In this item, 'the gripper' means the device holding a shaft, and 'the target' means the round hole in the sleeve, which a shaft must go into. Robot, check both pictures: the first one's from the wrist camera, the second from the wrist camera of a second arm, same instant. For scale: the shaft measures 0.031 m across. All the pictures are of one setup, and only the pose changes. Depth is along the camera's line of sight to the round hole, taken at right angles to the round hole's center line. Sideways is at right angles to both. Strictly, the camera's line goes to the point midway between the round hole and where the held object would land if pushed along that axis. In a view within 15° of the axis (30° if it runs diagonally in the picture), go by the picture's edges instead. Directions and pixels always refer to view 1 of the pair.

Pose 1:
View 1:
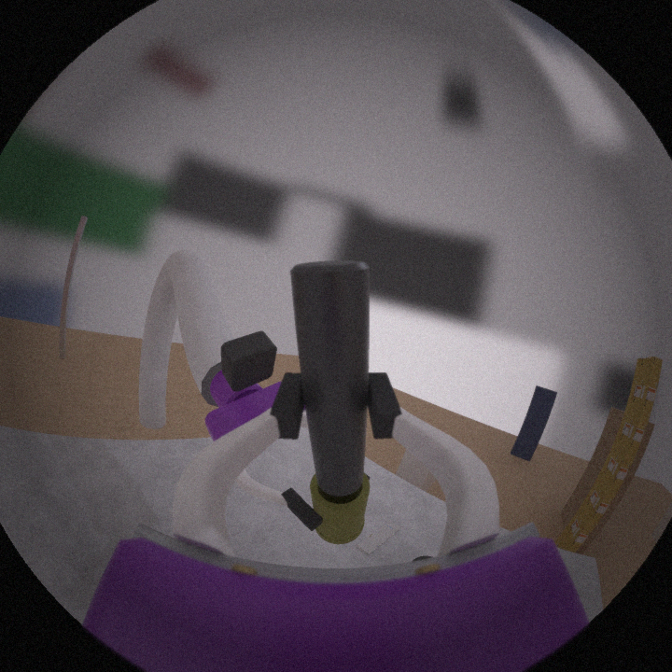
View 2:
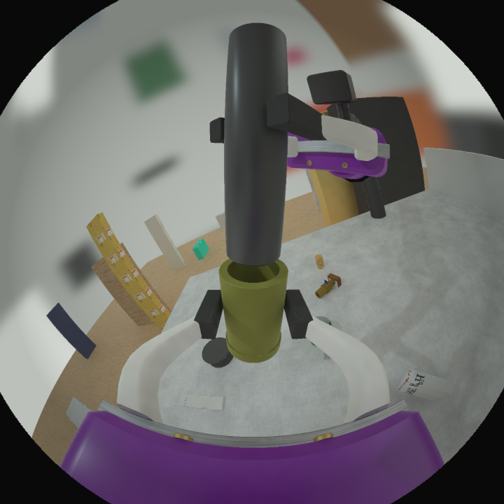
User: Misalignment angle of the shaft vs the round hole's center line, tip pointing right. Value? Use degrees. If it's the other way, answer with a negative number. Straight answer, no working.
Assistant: 2
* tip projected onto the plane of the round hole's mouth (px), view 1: x=339, y=485
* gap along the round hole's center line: 8.8 mm

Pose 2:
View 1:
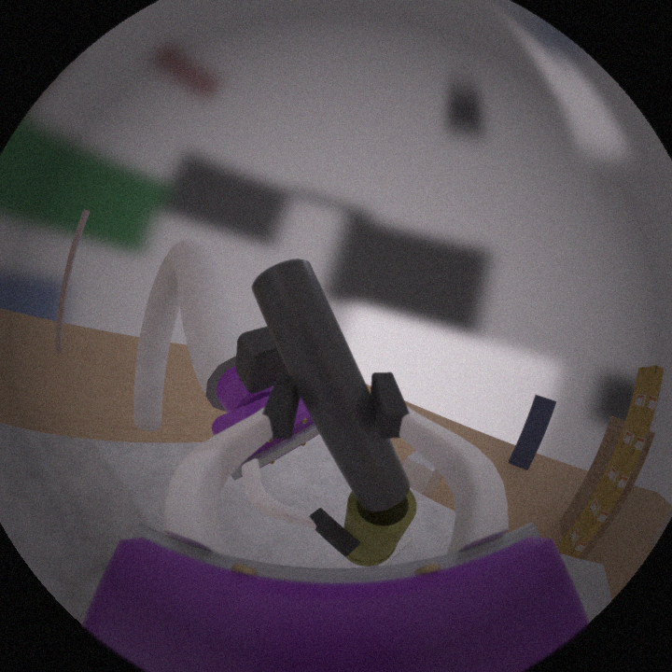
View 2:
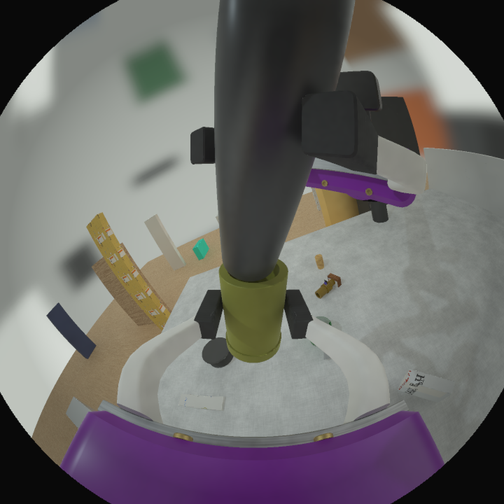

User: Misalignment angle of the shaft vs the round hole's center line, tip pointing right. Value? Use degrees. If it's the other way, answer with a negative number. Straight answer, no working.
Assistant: 31
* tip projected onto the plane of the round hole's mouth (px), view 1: x=383, y=499
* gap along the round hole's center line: 7.3 mm
